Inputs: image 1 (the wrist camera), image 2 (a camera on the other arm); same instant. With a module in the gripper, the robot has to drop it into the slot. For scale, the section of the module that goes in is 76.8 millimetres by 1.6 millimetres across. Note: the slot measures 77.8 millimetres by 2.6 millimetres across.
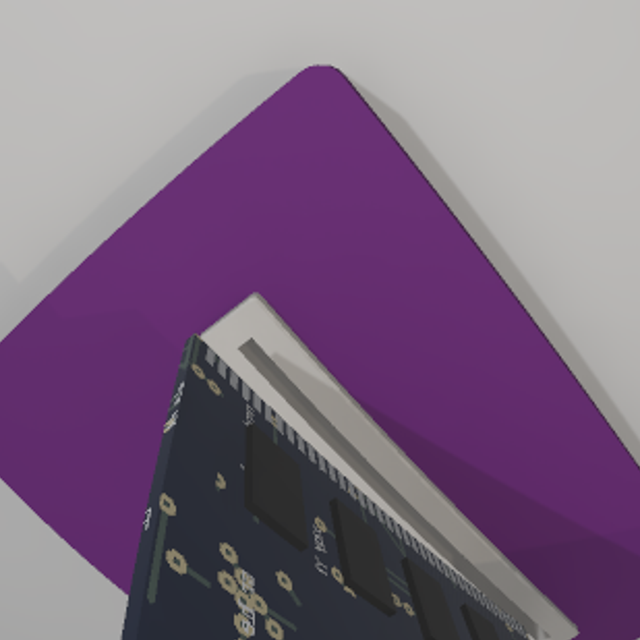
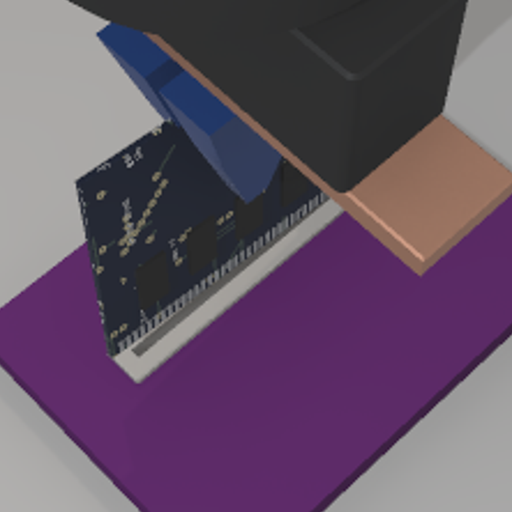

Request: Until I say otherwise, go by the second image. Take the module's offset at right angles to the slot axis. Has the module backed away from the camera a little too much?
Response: No

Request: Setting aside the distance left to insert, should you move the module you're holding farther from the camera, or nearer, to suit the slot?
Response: Farther

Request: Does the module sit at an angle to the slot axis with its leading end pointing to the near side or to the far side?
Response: near side
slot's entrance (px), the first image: [420, 525]
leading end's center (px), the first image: [387, 521]
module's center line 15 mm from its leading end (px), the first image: [409, 596]
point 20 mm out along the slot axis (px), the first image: [430, 622]
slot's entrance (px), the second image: [259, 250]
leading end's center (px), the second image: [239, 261]
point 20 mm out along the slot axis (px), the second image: [258, 206]
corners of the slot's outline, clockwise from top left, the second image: [133, 348], [368, 154], [375, 160], [141, 355]
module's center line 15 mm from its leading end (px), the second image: [237, 219]
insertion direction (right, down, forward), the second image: [-0.01, 0.46, 0.89]
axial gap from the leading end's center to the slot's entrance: 5.0 mm
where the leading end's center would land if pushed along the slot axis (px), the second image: [239, 271]
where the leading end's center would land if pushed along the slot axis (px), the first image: [387, 499]

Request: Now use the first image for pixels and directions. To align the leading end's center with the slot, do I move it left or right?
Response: right

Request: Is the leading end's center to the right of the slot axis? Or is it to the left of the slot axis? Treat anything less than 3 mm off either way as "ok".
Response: left
